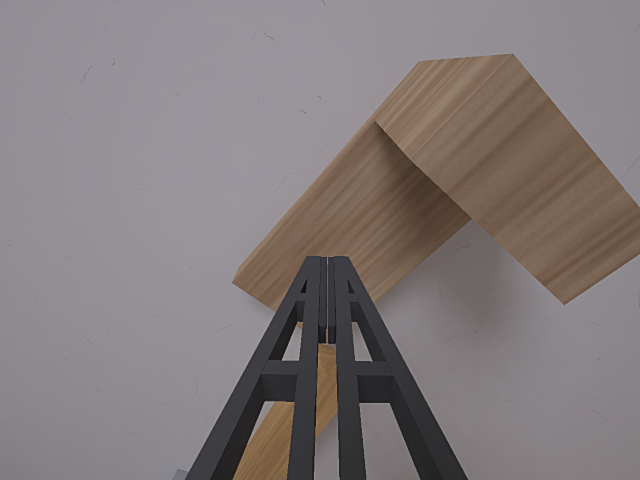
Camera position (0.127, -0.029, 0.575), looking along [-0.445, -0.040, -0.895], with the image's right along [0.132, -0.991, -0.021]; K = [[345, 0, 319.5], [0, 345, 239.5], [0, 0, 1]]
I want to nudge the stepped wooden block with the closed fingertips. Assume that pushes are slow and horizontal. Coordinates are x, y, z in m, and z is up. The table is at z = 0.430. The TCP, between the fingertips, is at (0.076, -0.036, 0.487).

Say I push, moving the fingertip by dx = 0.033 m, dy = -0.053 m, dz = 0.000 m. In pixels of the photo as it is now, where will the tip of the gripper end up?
(547, 180)

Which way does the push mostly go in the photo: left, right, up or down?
right

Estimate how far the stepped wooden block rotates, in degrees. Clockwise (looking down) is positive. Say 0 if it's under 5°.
7

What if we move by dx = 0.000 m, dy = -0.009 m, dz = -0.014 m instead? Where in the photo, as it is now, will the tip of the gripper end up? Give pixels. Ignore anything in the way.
(353, 246)

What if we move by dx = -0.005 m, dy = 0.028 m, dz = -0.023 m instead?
(247, 233)

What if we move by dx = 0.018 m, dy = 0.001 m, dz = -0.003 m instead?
(334, 201)

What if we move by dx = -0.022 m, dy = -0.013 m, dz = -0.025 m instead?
(351, 283)

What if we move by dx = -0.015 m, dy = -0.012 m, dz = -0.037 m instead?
(351, 254)

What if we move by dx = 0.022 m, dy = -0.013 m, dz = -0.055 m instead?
(367, 154)
